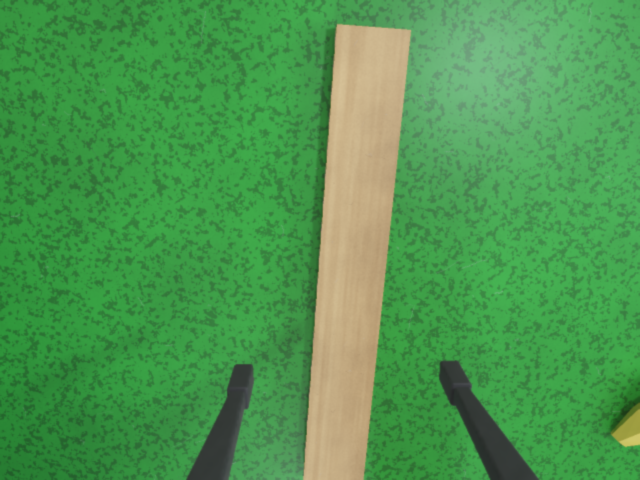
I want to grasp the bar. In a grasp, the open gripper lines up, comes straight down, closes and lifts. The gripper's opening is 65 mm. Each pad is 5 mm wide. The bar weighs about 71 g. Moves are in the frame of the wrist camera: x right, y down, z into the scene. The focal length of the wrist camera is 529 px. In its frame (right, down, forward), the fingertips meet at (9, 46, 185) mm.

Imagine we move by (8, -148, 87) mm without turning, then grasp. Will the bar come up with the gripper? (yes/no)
yes

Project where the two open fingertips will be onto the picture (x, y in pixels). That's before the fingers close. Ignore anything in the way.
(289, 43) and (416, 42)

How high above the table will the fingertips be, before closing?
4 mm

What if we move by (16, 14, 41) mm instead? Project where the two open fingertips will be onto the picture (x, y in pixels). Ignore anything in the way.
(302, 383) and (454, 380)

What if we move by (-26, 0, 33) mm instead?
(199, 353) and (357, 350)

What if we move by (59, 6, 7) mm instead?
(419, 385) and (598, 382)

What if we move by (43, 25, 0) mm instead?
(376, 446) and (561, 443)

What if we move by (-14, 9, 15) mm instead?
(221, 388) and (392, 385)

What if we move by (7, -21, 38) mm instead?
(280, 300) and (434, 297)

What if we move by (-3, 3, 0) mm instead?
(245, 382) and (430, 379)

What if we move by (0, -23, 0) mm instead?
(253, 309) and (439, 306)
